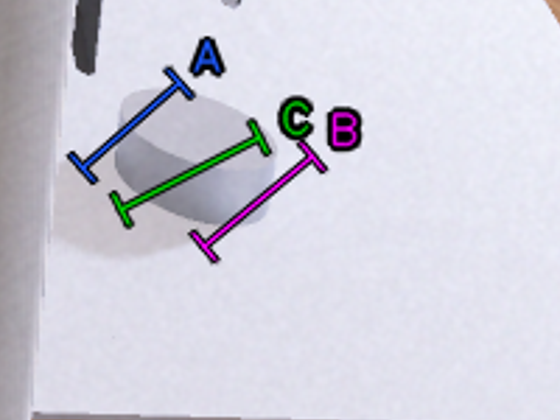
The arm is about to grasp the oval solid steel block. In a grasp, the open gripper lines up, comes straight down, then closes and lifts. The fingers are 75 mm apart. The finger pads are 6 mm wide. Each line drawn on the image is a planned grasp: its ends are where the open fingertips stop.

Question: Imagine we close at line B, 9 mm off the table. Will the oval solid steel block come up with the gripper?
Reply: No.
